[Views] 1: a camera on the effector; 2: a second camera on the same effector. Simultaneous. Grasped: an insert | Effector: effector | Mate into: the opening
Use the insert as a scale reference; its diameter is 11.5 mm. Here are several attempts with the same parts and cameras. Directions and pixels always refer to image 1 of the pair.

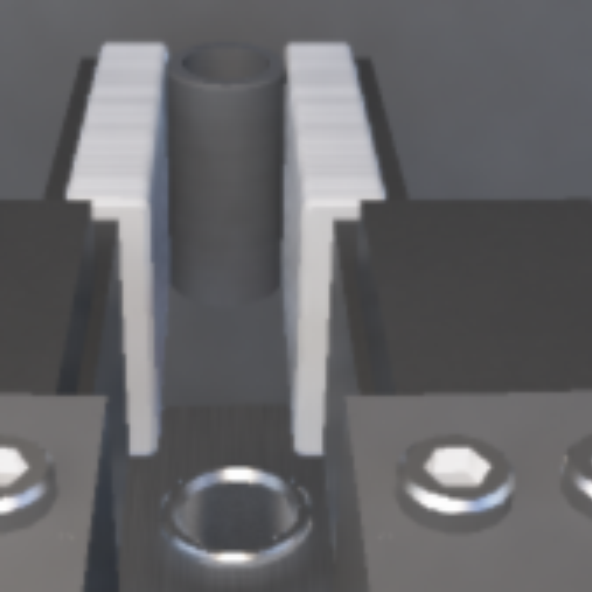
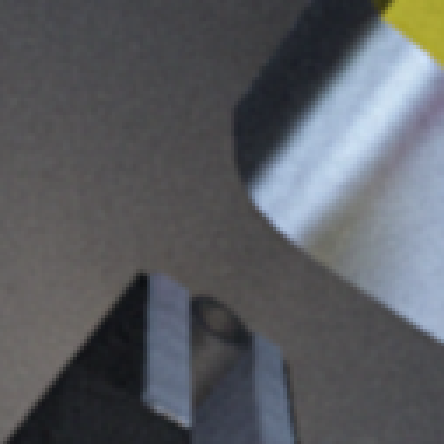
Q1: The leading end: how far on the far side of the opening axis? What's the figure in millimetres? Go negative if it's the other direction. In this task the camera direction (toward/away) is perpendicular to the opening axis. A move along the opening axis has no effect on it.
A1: 6.5
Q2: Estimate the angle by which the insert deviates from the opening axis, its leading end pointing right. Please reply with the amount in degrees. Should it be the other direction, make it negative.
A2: -2
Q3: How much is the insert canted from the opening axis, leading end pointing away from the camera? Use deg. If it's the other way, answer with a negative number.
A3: 1

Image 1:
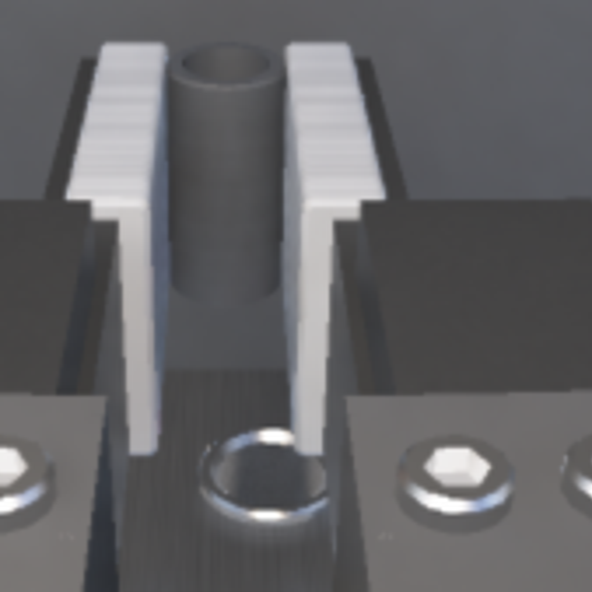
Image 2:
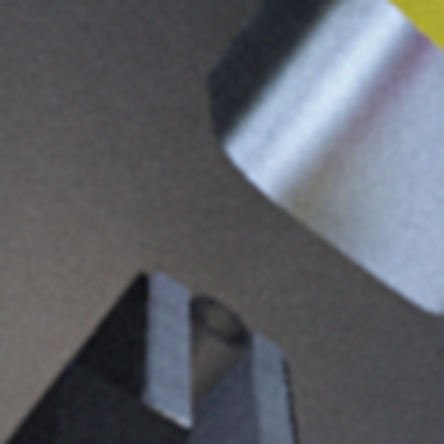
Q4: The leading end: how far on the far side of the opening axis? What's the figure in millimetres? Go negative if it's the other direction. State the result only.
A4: 0.1
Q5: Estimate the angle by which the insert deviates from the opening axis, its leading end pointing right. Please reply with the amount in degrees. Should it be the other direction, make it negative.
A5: 0
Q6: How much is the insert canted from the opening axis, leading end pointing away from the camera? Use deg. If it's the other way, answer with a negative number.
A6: 0
